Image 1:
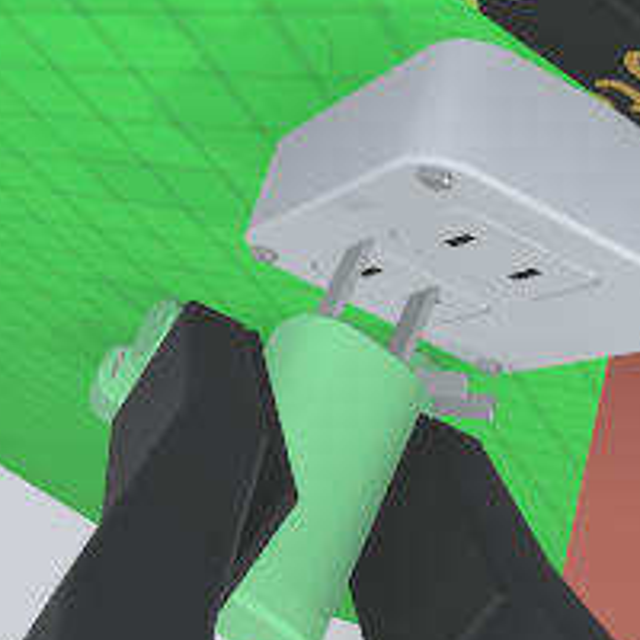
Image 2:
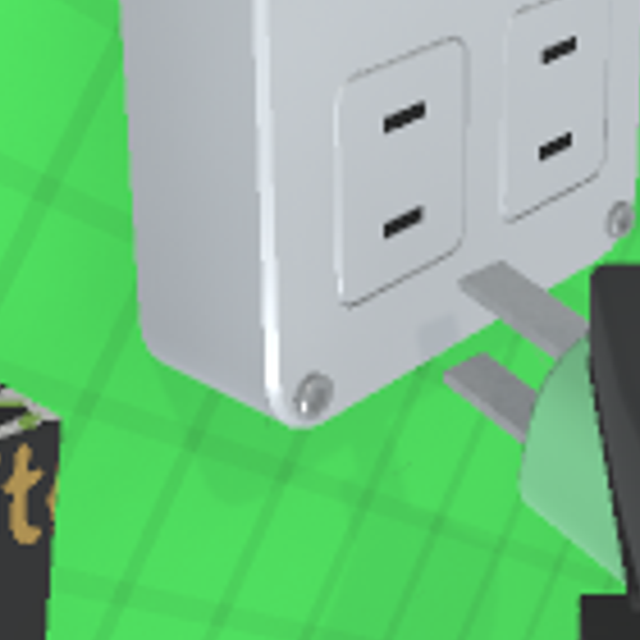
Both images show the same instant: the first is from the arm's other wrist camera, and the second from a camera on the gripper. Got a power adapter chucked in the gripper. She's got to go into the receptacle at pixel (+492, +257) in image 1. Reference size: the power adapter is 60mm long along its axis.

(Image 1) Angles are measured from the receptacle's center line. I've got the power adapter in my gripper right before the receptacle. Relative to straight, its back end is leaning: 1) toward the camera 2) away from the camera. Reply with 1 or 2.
1
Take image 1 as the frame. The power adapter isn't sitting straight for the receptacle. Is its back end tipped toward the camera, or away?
Toward
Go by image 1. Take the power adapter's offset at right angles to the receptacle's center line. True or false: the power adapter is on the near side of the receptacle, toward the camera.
True
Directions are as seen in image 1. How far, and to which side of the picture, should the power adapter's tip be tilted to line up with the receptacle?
7° to the left
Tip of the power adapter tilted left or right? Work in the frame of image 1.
Right
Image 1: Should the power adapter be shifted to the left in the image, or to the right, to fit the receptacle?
It should be shifted to the right.
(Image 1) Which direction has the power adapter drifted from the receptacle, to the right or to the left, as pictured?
It has drifted to the left.
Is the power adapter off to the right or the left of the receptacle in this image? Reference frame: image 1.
The left
